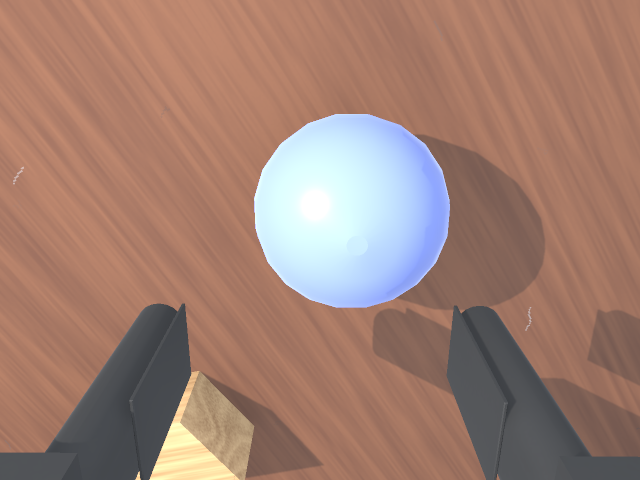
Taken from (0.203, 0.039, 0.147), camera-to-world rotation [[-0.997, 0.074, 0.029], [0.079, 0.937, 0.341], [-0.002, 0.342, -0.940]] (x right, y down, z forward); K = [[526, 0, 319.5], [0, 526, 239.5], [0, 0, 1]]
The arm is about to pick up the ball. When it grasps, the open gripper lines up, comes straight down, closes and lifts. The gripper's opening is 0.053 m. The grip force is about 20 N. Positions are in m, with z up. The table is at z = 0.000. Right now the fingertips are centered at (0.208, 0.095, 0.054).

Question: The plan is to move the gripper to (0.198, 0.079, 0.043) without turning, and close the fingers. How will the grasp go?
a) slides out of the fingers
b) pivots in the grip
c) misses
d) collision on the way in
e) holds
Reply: a
